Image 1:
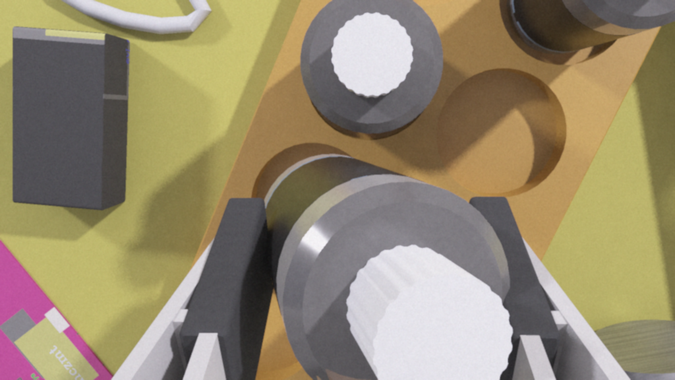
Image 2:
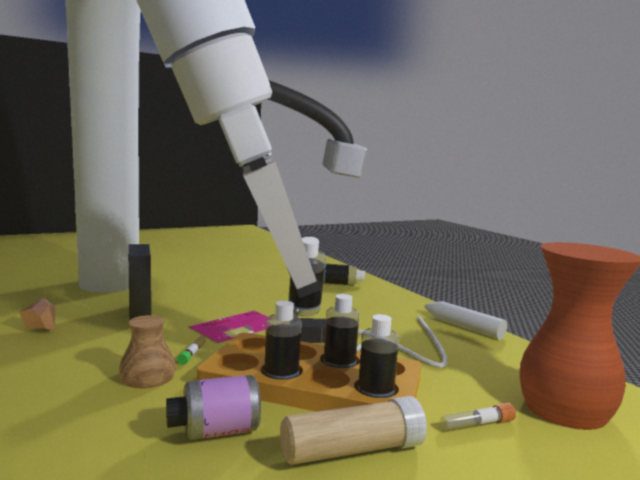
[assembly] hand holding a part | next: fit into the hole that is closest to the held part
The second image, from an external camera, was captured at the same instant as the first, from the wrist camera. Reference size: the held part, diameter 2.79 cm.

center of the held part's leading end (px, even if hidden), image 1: [328, 222]
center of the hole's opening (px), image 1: [312, 205]
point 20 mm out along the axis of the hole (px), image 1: [305, 218]
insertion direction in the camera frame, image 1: [0.05, -0.13, 0.99]
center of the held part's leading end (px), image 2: [304, 308]
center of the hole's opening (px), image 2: [297, 352]
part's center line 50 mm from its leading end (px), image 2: [308, 256]
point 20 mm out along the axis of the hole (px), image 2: [298, 330]
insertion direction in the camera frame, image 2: [-0.05, 0.98, 0.19]
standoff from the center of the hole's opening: 42 mm
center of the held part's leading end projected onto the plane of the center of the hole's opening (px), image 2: [301, 355]
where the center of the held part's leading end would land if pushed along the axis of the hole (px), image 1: [338, 193]
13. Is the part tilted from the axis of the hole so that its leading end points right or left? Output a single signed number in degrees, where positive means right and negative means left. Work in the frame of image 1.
-14
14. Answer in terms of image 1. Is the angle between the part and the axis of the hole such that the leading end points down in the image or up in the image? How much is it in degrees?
0°
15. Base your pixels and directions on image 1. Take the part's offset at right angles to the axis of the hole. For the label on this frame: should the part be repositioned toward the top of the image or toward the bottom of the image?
Bottom
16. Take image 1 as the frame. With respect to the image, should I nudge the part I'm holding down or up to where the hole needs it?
down
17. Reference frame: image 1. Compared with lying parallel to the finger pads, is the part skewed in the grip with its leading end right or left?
left
